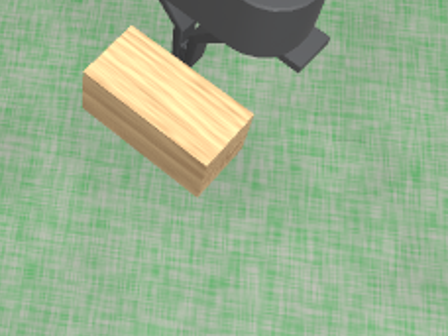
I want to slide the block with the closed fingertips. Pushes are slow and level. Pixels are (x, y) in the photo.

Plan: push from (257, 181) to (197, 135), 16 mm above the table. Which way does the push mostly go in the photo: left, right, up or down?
left

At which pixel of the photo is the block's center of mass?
(164, 110)

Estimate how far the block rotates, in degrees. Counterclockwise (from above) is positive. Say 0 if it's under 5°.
0
